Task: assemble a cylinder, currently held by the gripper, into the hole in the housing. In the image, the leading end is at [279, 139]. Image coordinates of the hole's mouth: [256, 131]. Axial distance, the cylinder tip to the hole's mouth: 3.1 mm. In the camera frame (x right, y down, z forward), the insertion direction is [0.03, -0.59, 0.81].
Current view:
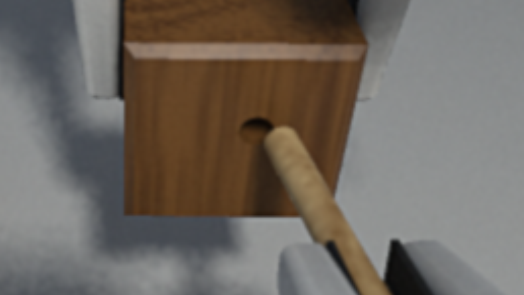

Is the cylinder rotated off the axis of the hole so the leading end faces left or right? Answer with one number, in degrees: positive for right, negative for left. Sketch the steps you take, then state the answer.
Leading end at [279, 139]
30 mm back along its center line: [355, 277]
If it were straight, that would be at [315, 280]
The difference has a component of 40.6 px right
At about 7.83 px/mm, that's 40.6 / 7.83 = 5.2 mm
Its back end leans asin(5.2 / 30) = 10° that way, so its leading end points left
Final answer: -10
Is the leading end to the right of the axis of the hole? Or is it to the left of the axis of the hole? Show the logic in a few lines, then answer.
Leading end at [279, 139], hole at [256, 131]
Gap along the axis ≈ 3.1 mm
Pushed straight in, it lands at [276, 128]
Its miss has a component of 20.5 px right
Scale that way ≈ 6.09 px/mm
Offset = 20.5 / 6.09 = 3.4 mm
Final answer: Right
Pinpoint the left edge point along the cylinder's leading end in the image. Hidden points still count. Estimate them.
[263, 145]
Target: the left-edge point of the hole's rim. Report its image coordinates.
[239, 135]
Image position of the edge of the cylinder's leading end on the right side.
[296, 134]
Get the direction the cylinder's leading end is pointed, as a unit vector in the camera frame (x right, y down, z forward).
[-0.15, -0.58, 0.80]
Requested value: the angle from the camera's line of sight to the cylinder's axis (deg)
43
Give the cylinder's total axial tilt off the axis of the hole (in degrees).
10
